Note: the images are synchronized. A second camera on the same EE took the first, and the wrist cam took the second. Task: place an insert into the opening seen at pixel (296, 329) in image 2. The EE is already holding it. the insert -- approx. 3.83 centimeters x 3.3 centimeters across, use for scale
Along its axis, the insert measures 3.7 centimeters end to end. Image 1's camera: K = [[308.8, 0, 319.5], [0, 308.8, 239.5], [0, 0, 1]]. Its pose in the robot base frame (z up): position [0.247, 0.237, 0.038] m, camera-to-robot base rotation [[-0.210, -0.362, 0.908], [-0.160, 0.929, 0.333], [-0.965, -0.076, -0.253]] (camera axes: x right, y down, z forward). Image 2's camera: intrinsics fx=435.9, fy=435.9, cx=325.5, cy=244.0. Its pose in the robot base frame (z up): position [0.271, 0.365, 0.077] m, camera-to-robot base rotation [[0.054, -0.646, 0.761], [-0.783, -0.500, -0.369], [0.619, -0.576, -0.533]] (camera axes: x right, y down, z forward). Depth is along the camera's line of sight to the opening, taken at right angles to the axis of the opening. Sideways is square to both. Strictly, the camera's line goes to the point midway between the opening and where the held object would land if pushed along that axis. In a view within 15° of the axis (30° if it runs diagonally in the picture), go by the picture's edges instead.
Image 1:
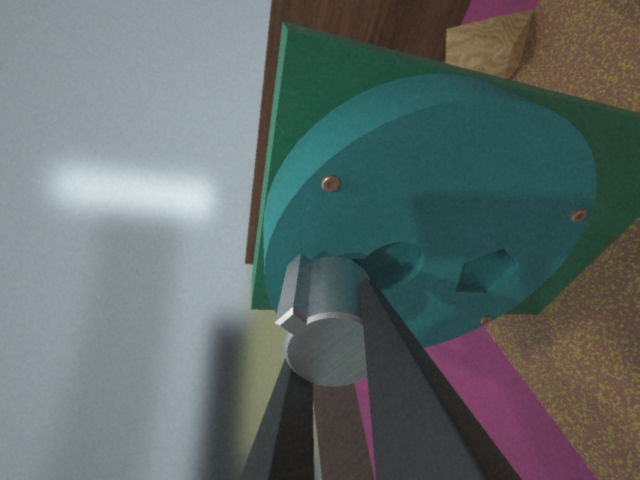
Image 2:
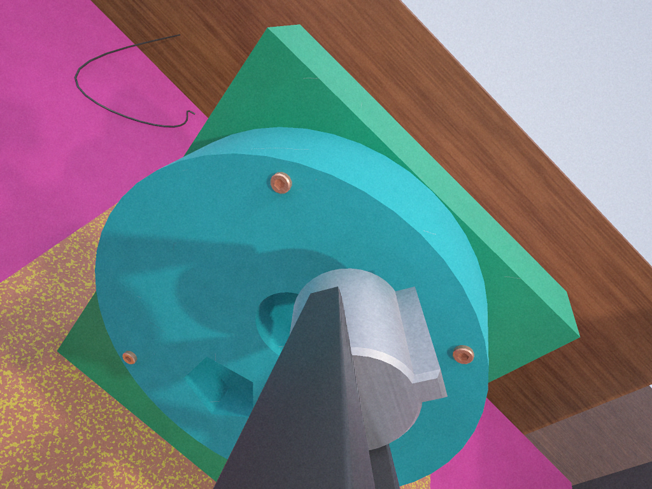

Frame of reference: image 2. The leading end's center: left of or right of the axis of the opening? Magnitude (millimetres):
12.8 mm right
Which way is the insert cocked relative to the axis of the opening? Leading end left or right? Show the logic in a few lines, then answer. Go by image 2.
Leading end at (347, 313)
10 mm back along its center line: (348, 333)
If it were straight, that would be at (338, 333)
The difference has a component of 8.8 px right
At about 3.51 px/mm, that's 8.8 / 3.51 = 2.5 mm
Its tail end leans asin(2.5 / 10) = 14° that way, so its leading end points left
=> left
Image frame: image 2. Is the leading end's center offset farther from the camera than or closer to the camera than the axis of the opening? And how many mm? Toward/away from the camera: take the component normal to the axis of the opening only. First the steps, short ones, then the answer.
Image 2: leading end at (347, 313), opening at (296, 329)
Image 1: leading end at (332, 288), opening at (391, 267)
Let g be the gap along the axis, d the offset away from image 2's camera, and s the offset to the right in image 2
s ≈ 12.8 mm
In image 2 it looks -12.0 mm out along the axis: 0.7 g + 0.71 d - 0.04 s = -12.0
In image 1 it looks -26.7 mm across the axis (right is positive): 0.94 d + 0.33 s = -26.7
Solving: g = 17.0 mm, d = -32.9 mm
=> 32.9 mm closer
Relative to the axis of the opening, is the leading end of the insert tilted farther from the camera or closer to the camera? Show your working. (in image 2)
Leading end at (347, 313)
10 mm back along its center line: (348, 333)
If it were straight, that would be at (338, 333)
The difference has a component of 3.6 px closer to the camera
At about 2.63 px/mm, that's 3.6 / 2.63 = 1.4 mm
Its tail end leans asin(1.4 / 10) = 8° that way, so its leading end points farther from the camera
=> farther
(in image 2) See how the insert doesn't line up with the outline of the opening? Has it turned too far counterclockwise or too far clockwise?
clockwise
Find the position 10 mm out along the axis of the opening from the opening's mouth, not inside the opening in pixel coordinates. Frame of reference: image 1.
(398, 282)
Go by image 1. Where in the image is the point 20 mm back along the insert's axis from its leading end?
(333, 319)
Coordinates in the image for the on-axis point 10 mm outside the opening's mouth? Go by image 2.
(286, 346)
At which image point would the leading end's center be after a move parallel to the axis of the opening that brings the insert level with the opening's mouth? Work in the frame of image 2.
(360, 284)
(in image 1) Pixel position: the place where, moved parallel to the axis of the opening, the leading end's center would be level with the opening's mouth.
(325, 261)
